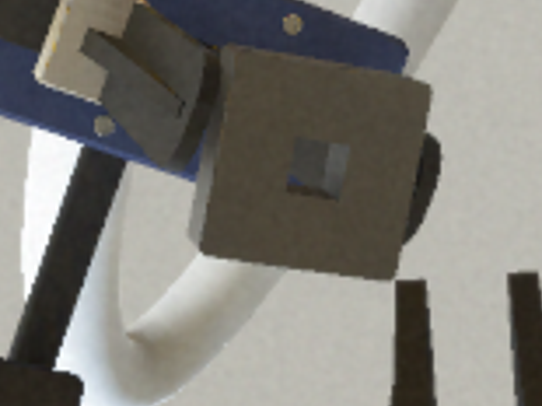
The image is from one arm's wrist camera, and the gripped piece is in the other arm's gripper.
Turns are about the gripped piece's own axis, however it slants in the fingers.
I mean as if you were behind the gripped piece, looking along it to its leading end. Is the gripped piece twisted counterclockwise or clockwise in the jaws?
clockwise
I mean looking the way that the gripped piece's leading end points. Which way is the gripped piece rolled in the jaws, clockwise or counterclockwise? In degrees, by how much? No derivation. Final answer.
clockwise, 10 degrees
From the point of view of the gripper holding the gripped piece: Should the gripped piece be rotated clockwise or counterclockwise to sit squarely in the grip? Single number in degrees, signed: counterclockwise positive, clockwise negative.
10
